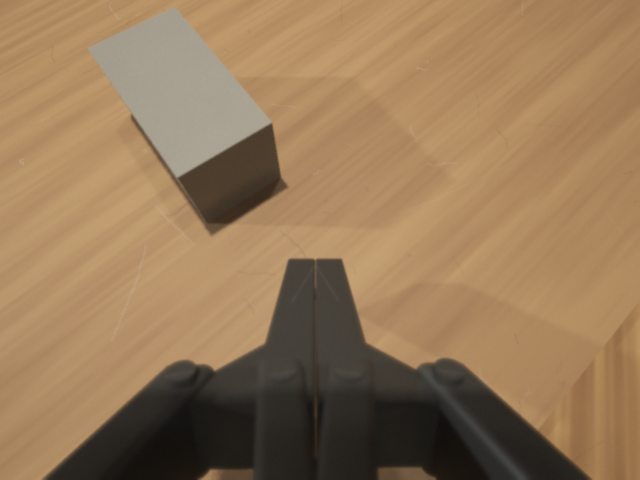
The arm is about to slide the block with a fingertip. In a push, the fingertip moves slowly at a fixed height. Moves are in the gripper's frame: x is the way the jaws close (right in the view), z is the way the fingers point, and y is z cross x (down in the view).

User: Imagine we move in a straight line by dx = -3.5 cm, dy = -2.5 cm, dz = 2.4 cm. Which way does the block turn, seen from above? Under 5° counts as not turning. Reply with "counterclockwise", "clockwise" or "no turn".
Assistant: clockwise

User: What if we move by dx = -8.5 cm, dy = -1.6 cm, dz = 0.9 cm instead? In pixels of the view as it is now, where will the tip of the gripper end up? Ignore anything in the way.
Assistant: (5, 214)
